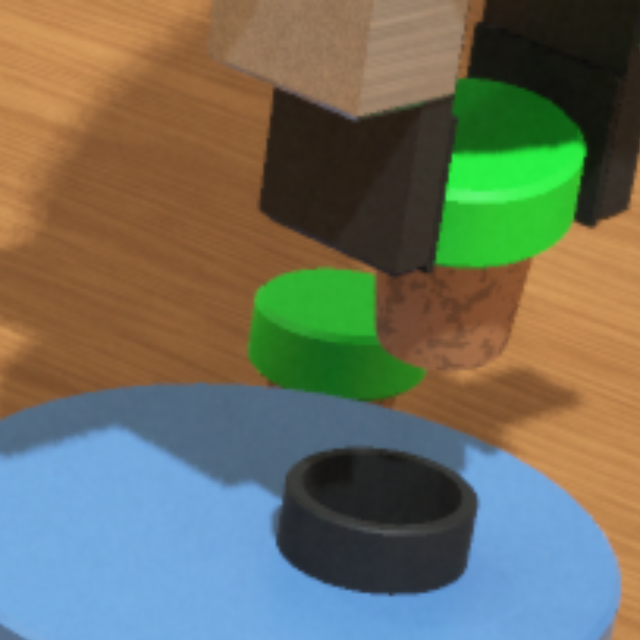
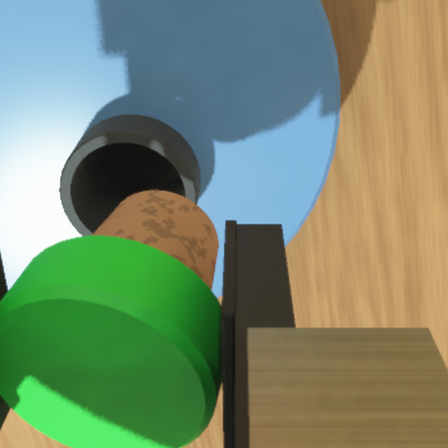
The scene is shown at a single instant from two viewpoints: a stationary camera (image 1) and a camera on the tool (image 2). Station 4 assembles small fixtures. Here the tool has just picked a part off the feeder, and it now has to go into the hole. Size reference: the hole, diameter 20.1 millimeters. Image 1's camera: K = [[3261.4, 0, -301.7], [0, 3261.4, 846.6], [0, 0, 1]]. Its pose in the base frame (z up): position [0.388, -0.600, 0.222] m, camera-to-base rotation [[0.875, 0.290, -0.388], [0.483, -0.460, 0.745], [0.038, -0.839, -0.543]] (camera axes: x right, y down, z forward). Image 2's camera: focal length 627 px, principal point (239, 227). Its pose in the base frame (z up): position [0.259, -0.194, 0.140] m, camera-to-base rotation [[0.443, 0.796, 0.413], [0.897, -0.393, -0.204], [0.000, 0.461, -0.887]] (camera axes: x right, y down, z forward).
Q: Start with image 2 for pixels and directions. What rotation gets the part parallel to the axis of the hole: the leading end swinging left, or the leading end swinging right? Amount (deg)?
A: Left, 7 degrees

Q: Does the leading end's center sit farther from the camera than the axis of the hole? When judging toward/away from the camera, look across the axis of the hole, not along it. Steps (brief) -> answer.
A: Image 2: leading end at (164, 238), hole at (128, 197)
Image 1: leading end at (441, 332), hole at (382, 488)
Let g be the gap along the axis, d the offset away from image 2's camera, and s the offset to the right in image 2
s ≈ 7.3 mm
In image 2 it looks 3.8 mm out along the axis: 0.45 g + 0.89 d - 0.07 s = 3.8
In image 1 it looks 20.0 mm out along the axis: 0.9 g - 0.37 d + 0.22 s = 20.0
Solving: g = 18.6 mm, d = -4.5 mm
So: No

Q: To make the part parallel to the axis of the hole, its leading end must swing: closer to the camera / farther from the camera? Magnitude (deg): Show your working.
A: Leading end at (164, 238)
20 mm back along its center line: (119, 332)
If it were straight, that would be at (146, 318)
The difference has a component of 22.3 px farther from the camera
At about 6.79 px/mm, that's 22.3 / 6.79 = 3.3 mm
Its tail end leans asin(3.3 / 20) = 9° that way, so its leading end points closer to the camera
So: Farther, 9 degrees
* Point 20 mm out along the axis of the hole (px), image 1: (406, 341)
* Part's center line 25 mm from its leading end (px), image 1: (466, 159)
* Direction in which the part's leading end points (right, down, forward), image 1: [0.04, 0.72, 0.69]
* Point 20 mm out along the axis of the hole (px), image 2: (106, 254)
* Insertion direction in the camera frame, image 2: [0.00, -0.46, 0.89]
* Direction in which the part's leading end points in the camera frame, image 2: [0.17, -0.55, 0.82]
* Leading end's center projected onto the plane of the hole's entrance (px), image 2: (175, 187)
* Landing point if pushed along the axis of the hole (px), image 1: (418, 467)

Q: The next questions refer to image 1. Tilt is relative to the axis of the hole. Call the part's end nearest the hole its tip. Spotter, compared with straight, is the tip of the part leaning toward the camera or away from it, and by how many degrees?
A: Away from the camera, 12°

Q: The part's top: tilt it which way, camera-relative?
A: Away from the camera.
